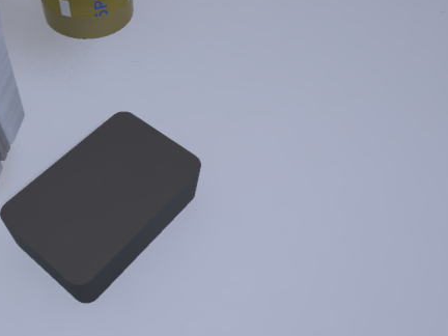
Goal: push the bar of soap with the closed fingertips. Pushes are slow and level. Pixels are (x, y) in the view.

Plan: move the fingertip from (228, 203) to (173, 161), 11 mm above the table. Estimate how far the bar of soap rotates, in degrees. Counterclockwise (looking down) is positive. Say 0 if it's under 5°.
19
